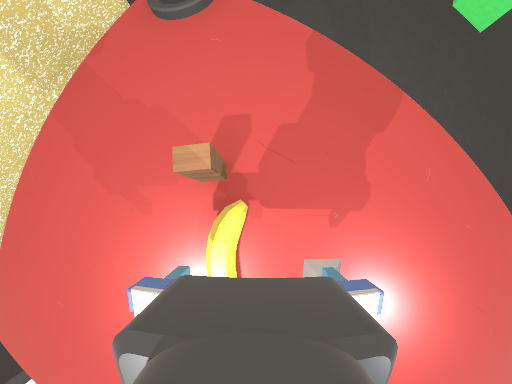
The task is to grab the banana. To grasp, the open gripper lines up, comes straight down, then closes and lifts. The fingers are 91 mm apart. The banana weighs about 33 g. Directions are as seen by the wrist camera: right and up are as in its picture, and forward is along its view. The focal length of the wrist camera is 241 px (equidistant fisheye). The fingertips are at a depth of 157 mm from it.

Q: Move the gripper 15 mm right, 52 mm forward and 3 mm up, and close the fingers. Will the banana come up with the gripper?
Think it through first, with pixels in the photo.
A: Open fingertips: (222, 252) and (323, 252)
Their height above the table: 15 mm
Way in: a finger hits the banana at (212, 255).
Answer: No
